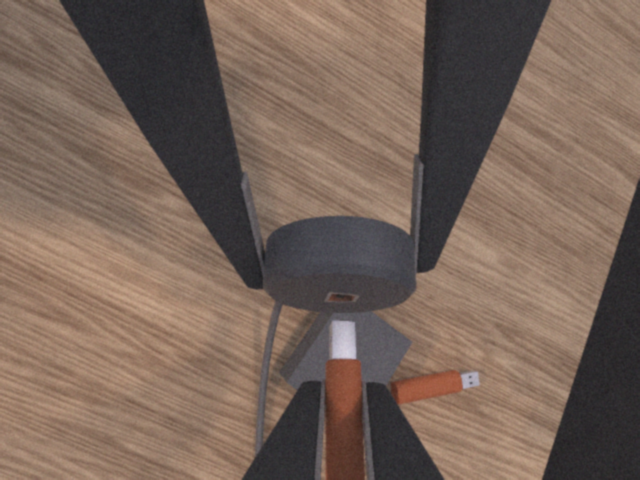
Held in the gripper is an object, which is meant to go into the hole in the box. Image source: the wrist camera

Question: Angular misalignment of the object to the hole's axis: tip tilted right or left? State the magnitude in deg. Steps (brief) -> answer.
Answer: Tip at (342, 323)
30 mm back along its center line: (343, 425)
If it were straight, that would be at (341, 425)
The difference has a component of 2.1 px right
At about 3.45 px/mm, that's 2.1 / 3.45 = 0.6 mm
Its back end leans asin(0.6 / 30) = 1° that way, so its tip points left
Final answer: left, 1 deg

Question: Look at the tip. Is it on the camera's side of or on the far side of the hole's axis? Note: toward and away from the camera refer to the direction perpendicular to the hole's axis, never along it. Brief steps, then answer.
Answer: Tip at (342, 323), hole at (341, 297)
Gap along the axis ≈ 6.9 mm
Pushed straight in, it lands at (342, 302)
Its miss has a component of 4.2 px away from the camera
Scale that way ≈ 0.84 px/mm
Offset = 4.2 / 0.84 = 5.0 mm
Final answer: far side

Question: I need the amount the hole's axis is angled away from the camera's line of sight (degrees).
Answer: 74 deg

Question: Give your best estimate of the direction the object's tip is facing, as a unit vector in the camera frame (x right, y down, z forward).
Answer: [0.00, -0.91, 0.42]

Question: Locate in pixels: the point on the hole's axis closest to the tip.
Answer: (341, 319)
